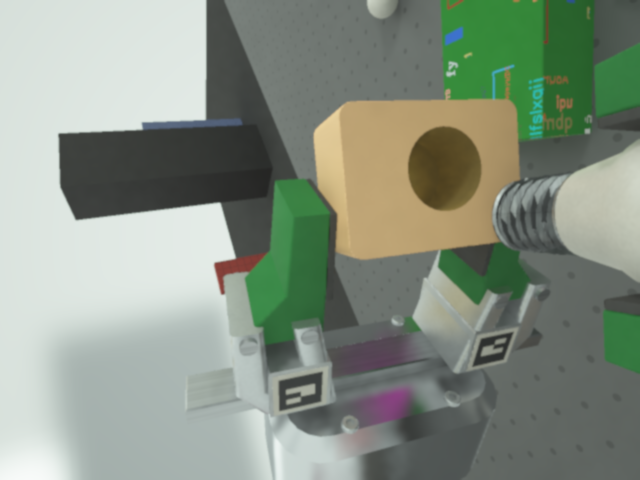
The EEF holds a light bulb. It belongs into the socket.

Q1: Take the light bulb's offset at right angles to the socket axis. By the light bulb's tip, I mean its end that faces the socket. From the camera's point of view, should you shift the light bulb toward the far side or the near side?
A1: The near side
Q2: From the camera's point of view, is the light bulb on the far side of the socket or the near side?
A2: The far side
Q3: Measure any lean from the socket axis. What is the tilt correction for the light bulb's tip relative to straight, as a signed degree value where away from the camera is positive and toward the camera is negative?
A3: +2°
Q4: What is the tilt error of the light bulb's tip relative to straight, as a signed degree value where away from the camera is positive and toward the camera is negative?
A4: -2°
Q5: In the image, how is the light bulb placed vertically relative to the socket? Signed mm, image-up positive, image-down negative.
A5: -11.9 mm
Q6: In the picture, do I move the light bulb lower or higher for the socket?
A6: Move it higher in the picture.
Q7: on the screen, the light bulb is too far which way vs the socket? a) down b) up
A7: a
